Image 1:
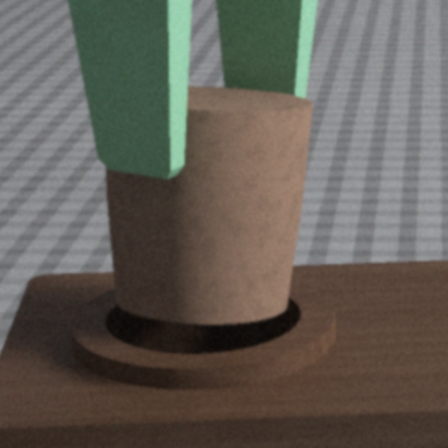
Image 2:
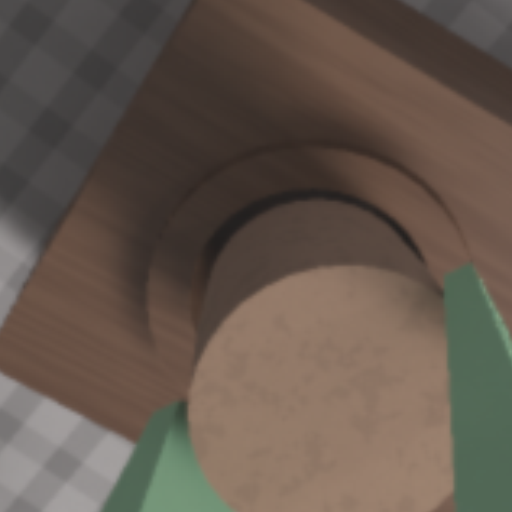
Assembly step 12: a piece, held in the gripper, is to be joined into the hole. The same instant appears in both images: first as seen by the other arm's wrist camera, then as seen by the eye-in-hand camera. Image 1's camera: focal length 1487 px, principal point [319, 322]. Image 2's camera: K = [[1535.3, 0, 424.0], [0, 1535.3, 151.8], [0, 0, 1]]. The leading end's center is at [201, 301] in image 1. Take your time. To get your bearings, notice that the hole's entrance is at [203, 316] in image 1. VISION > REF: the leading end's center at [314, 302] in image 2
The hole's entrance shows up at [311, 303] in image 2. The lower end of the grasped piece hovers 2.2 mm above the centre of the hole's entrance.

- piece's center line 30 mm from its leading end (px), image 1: [207, 130]
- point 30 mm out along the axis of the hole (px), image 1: [194, 149]
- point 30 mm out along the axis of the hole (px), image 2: [303, 403]
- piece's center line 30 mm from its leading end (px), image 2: [336, 389]
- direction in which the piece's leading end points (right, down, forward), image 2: [-0.16, -0.26, 0.95]
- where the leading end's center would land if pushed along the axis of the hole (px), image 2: [314, 295]
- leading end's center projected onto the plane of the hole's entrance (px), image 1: [202, 313]
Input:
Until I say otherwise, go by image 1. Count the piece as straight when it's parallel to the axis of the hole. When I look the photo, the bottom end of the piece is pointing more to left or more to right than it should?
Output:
left
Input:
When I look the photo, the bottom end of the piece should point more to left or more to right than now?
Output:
right
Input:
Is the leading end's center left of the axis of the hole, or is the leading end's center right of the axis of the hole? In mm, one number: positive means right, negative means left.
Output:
-0.2
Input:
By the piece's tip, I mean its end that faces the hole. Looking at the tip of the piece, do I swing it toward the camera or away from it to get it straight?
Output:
Away
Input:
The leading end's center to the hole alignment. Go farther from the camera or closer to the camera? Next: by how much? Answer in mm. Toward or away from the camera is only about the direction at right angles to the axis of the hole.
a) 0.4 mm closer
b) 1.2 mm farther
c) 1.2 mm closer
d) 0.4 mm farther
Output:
c
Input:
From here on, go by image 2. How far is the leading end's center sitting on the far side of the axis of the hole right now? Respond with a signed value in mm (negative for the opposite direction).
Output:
-1.2
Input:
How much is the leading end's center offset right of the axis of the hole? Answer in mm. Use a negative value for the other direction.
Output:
+0.3
